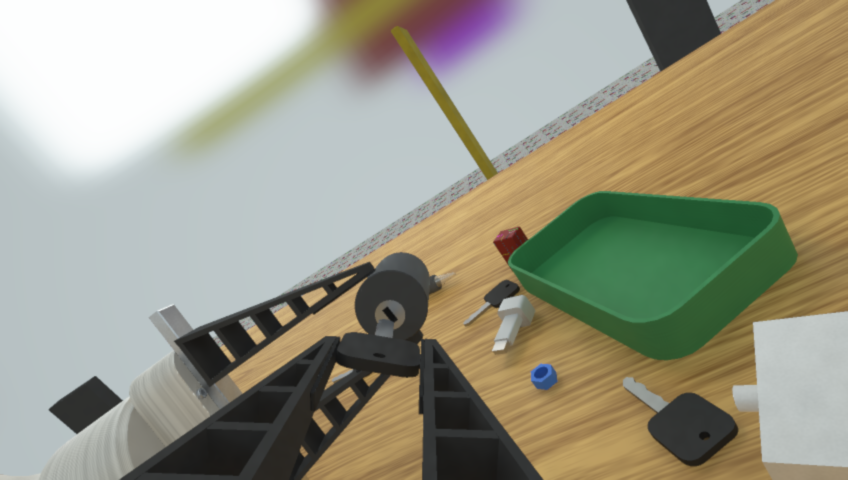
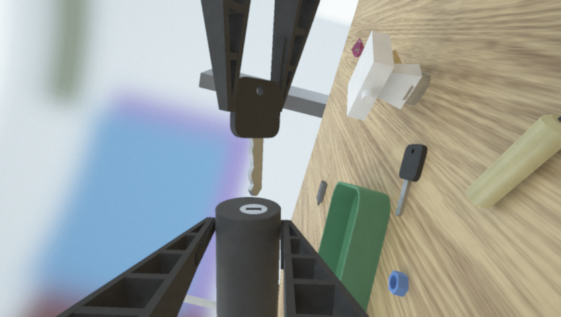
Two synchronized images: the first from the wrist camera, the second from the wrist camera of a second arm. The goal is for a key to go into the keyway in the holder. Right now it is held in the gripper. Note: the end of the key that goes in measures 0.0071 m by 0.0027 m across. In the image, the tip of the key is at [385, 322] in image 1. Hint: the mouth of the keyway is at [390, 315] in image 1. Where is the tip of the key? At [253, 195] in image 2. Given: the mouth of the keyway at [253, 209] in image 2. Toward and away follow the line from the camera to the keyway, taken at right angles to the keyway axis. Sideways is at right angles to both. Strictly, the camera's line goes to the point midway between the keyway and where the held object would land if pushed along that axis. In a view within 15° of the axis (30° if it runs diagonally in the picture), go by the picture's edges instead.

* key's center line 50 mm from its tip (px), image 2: [257, 86]
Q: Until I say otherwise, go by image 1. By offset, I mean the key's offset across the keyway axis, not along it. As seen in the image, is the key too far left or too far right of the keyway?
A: Too far left
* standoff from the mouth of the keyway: 7 mm
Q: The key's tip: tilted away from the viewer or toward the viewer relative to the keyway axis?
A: away
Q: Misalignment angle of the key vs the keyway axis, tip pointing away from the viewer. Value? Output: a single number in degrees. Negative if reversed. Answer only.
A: 3
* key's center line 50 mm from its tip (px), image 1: [377, 363]
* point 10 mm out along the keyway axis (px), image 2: [253, 188]
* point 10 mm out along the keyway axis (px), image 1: [387, 321]
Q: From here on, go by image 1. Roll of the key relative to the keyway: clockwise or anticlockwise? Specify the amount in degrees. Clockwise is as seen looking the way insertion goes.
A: anticlockwise, 42 degrees
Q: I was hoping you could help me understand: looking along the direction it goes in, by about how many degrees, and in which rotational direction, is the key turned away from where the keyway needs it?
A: 42° counterclockwise
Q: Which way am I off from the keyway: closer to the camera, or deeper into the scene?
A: Deeper into the scene.
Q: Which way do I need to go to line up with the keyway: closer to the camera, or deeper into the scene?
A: Closer to the camera.
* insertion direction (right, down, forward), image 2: [-0.03, 0.98, 0.20]
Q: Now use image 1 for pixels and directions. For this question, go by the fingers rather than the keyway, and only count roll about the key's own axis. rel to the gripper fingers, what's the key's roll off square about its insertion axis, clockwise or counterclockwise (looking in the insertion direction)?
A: clockwise
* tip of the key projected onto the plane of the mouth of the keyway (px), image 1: [387, 317]
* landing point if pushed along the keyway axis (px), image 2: [253, 210]
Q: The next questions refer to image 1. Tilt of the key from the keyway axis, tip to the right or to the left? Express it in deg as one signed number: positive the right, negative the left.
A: -3
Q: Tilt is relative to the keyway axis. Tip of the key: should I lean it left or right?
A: Right.
